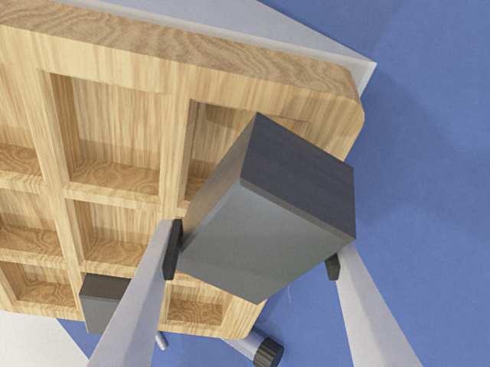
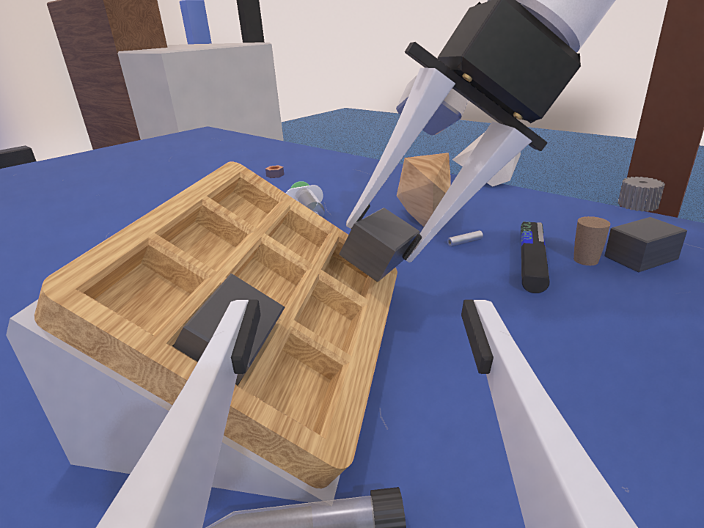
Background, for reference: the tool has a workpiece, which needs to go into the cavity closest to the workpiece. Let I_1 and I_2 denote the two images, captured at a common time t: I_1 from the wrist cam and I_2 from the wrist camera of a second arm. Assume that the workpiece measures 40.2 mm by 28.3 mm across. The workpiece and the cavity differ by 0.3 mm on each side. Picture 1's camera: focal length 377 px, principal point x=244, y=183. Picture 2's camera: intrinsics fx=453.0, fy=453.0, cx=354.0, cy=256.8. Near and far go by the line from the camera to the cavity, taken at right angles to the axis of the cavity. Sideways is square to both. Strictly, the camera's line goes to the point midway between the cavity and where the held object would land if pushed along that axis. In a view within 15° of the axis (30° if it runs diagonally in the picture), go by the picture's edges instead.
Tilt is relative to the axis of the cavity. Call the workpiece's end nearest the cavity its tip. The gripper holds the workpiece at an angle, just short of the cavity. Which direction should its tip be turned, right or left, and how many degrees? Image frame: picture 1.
Left, 8 degrees
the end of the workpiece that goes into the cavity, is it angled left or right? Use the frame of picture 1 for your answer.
right
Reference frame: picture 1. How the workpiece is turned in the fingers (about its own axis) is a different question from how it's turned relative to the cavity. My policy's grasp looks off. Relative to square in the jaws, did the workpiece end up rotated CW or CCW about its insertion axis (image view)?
CW
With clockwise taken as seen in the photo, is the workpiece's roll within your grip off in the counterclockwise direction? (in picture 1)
No
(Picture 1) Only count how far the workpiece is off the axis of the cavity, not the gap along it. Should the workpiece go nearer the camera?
No
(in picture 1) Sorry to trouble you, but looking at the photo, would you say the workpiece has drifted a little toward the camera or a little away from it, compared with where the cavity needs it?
toward
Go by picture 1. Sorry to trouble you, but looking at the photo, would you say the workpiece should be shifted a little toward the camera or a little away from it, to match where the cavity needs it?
away
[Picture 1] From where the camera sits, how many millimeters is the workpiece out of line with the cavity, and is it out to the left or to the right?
8.3 mm, to the right
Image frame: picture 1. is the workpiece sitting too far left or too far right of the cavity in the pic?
too far right
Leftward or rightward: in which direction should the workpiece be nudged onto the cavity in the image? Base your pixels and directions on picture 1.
Leftward
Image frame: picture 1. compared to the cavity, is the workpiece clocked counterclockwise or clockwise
clockwise
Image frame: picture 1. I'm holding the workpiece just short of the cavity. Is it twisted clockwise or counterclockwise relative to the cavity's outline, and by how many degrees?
Clockwise, 17 degrees.
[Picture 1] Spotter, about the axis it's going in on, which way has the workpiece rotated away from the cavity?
Clockwise
